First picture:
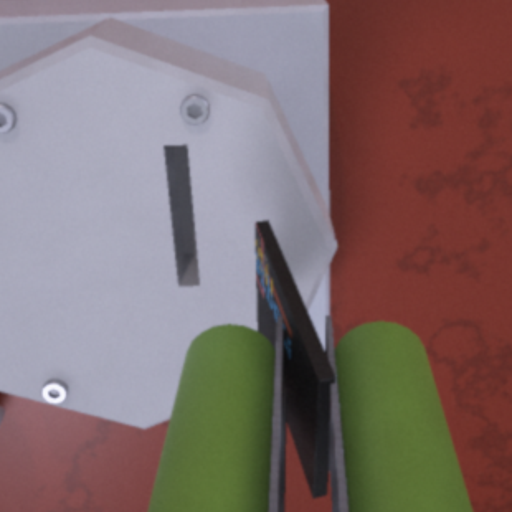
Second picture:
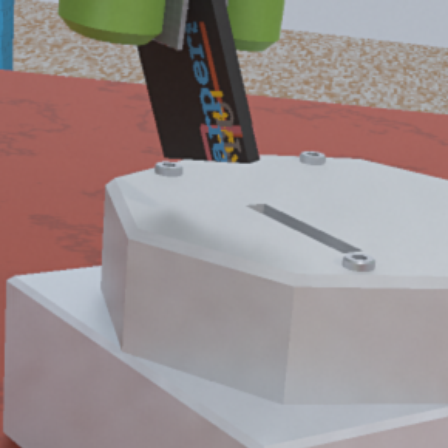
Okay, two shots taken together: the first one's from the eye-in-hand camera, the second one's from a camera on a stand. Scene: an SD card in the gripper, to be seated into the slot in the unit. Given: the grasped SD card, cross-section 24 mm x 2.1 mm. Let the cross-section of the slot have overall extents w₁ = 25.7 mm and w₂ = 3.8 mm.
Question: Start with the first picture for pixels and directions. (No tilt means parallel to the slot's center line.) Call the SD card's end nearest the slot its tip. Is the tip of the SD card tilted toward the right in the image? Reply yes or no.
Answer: no
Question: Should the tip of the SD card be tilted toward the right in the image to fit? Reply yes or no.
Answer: yes
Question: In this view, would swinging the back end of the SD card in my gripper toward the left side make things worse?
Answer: No
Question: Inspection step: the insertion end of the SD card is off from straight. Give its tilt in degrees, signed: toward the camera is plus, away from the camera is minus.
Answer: 11°
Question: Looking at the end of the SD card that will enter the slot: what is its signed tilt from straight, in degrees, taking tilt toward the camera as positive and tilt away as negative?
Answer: 11°
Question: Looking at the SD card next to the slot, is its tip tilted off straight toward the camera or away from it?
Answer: Its tip is tilted off toward the camera.
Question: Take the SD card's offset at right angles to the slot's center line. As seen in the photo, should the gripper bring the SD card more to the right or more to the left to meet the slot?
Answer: It should bring it more to the left.
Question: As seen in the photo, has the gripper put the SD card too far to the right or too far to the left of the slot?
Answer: It has put it too far to the right.
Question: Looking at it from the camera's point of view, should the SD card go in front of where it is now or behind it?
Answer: front
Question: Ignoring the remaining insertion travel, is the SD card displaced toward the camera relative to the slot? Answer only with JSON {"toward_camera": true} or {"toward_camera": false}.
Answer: {"toward_camera": false}
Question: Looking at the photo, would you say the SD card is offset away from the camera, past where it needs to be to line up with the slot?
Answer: Yes
